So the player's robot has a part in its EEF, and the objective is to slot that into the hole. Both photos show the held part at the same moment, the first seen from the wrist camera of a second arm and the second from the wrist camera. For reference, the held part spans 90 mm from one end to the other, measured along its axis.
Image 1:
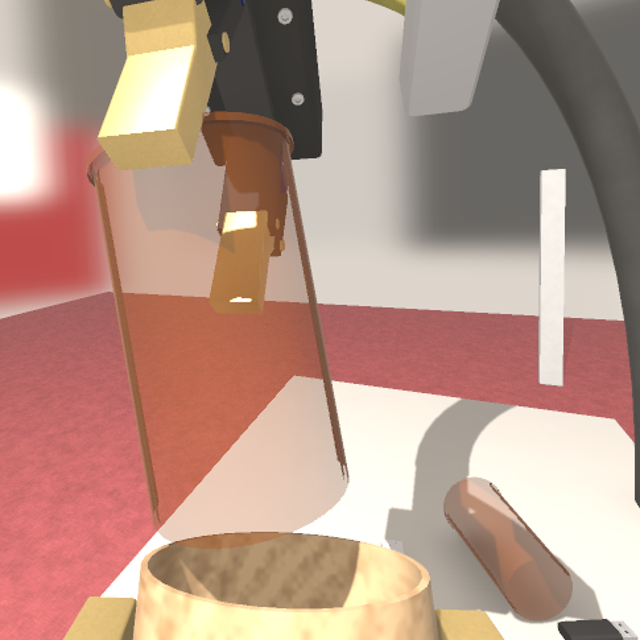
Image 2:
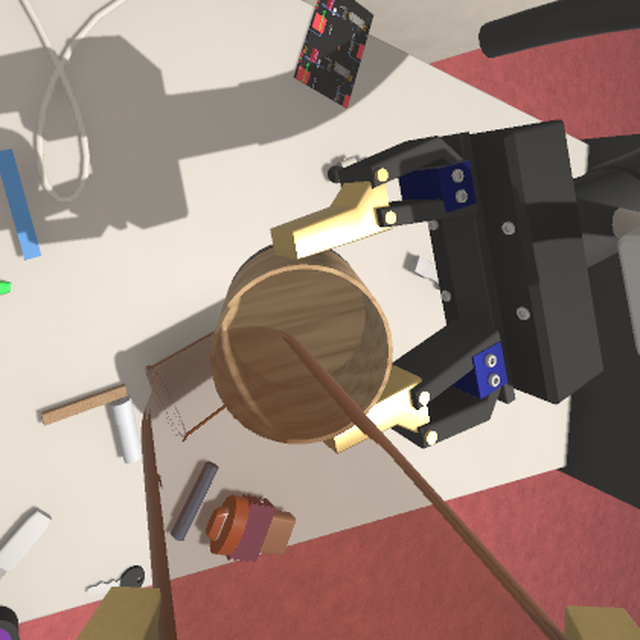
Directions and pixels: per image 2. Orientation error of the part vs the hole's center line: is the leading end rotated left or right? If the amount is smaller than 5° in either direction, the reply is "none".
Left
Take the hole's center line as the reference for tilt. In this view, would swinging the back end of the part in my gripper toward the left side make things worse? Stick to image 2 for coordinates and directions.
No
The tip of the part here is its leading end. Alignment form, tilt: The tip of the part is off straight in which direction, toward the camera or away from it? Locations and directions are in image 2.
The tip is off straight by 8° toward the camera.
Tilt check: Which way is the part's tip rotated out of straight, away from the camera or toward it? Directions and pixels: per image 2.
The tip is rotated 8° toward the camera.
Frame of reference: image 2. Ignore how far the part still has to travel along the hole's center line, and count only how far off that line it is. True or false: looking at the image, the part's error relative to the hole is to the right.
False
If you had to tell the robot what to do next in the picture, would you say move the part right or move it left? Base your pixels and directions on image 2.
I'd say move it right.
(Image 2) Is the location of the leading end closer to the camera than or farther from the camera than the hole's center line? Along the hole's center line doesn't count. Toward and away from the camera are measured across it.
Farther
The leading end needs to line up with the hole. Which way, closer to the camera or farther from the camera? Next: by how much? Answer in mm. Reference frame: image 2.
10.9 mm closer
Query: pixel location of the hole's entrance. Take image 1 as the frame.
(281, 559)
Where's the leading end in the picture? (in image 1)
(251, 488)
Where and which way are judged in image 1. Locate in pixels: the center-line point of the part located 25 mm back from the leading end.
(234, 390)
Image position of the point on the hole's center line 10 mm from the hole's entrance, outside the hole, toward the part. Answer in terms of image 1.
(280, 501)
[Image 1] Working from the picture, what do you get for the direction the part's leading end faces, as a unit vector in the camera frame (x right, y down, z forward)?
[0.19, 0.97, -0.15]
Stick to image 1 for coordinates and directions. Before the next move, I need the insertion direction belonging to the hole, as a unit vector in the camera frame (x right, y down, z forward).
[-0.02, 0.90, -0.43]
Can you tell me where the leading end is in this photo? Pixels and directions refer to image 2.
(237, 411)
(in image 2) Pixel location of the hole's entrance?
(303, 355)
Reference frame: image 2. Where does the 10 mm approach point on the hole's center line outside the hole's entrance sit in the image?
(305, 369)
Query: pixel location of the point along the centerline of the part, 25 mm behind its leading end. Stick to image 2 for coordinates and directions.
(266, 476)
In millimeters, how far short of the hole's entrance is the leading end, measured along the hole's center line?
10.5 mm
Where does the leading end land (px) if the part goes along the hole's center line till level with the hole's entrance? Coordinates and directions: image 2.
(239, 393)
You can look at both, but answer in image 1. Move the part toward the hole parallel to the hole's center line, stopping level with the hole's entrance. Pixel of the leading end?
(250, 536)
